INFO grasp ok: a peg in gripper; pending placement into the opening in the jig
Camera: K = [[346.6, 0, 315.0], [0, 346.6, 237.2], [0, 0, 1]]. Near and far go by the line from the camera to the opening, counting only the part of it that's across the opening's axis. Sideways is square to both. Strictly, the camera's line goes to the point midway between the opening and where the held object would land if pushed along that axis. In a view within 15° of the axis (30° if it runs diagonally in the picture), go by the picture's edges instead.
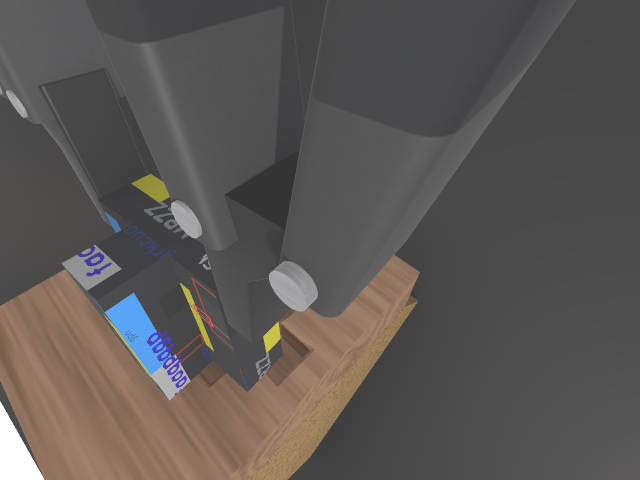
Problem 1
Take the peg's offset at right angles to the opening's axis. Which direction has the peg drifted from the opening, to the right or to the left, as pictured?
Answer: It has drifted to the left.
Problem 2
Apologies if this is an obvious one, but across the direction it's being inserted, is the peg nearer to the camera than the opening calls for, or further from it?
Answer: nearer
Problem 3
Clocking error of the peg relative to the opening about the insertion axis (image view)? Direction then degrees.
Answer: CCW 5 deg
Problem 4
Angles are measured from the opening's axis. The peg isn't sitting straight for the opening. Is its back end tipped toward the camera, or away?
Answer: Away
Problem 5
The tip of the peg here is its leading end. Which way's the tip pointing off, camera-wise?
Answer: Toward the camera.
